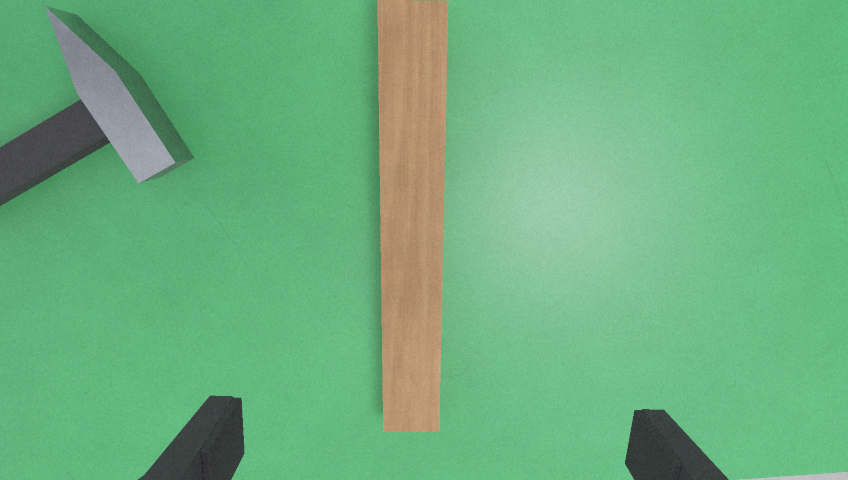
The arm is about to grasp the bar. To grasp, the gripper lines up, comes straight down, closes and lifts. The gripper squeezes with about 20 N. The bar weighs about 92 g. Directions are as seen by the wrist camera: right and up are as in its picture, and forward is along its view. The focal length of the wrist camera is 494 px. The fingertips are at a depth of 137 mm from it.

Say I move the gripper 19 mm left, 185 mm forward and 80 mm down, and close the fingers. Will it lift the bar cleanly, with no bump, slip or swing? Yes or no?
No

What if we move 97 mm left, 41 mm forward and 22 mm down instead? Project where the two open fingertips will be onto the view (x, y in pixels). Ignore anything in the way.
[13, 445] and [314, 453]

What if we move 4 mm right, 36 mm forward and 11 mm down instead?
[293, 418] and [598, 427]

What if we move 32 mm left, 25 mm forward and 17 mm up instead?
[173, 343] and [501, 355]

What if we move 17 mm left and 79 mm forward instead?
[272, 356] and [516, 364]

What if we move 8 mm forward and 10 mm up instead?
[253, 379] and [617, 391]

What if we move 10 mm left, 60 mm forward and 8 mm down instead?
[274, 388] and [542, 397]

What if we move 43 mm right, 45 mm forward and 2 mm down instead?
[407, 383] and [694, 392]

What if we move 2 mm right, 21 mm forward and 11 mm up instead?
[274, 364] and [607, 375]
